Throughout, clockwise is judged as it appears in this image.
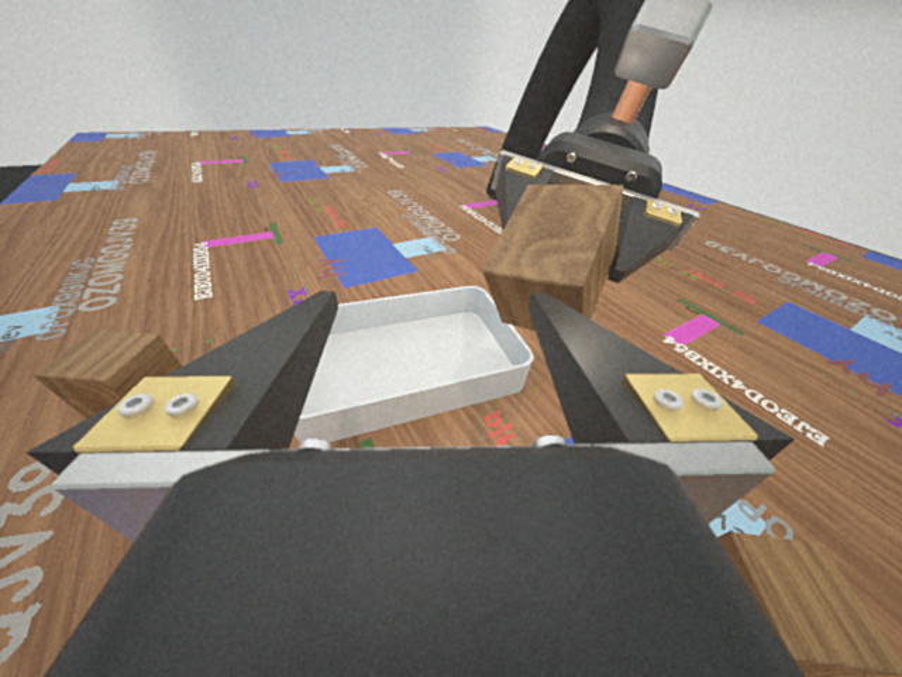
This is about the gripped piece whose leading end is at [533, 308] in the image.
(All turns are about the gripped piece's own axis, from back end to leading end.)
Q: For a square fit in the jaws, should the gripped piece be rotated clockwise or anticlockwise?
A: clockwise

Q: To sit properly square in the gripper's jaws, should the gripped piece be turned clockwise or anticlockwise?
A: clockwise
